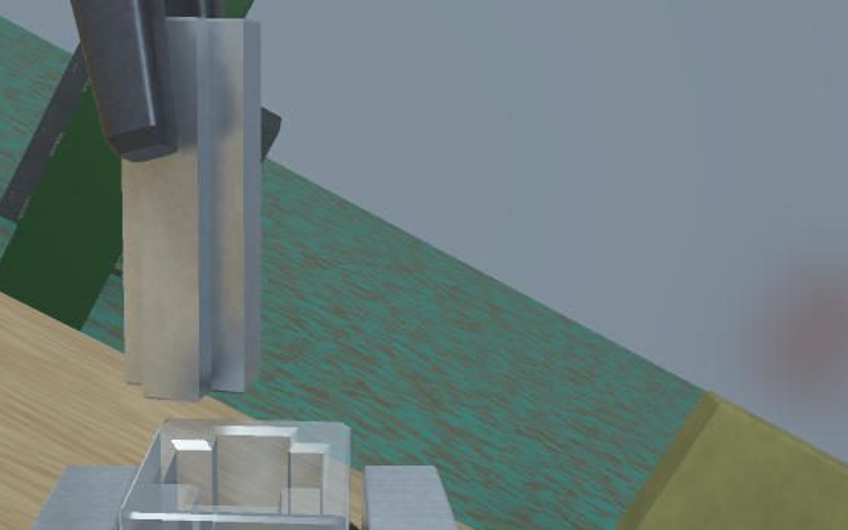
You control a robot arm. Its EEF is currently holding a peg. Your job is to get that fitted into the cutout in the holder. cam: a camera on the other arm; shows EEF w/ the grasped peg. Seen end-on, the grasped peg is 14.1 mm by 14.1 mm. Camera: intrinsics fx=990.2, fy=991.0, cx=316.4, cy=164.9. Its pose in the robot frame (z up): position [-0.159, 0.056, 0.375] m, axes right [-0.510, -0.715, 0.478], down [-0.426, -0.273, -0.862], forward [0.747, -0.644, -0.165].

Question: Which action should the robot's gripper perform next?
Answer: Swing the peg's tail end 3.7 degrees nearer to the camera, pivoting on its tip. Roll it 10.4 degrees anticlockwise, as seen from its tail end. Shift the peg 5.4 mm to the right and 13.2 mm nearer to the camera. Then guide it straight in.
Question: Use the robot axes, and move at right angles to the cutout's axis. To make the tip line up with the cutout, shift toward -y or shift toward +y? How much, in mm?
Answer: +y, 2.6 mm
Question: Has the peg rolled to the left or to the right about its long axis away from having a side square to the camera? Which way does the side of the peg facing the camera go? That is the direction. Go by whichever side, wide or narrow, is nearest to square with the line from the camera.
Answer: Left
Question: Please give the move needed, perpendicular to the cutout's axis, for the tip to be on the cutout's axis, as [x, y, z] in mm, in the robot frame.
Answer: [-13.7, 2.6, 3.3]
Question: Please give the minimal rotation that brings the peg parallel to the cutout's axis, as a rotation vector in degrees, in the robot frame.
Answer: [-2, -3, 2]
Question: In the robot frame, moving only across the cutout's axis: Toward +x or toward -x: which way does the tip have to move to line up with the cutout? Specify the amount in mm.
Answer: -x, 13.7 mm
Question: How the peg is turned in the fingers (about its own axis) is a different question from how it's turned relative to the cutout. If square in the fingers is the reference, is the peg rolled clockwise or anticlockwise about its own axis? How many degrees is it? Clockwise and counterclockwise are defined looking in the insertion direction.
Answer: Clockwise, 1.7 degrees
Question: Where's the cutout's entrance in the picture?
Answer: (244, 462)
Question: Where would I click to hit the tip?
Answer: (193, 381)
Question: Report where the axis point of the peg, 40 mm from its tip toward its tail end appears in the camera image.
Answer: (191, 29)
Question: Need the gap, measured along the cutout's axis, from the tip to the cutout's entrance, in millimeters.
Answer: 3.7 mm
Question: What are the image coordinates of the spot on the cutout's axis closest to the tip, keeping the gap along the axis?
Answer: (244, 429)
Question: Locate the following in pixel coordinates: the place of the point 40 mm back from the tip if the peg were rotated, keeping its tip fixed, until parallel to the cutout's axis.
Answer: (187, 29)
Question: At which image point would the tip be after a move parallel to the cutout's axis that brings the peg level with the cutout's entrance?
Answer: (194, 411)
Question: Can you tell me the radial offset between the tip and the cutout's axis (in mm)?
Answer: 14.3 mm
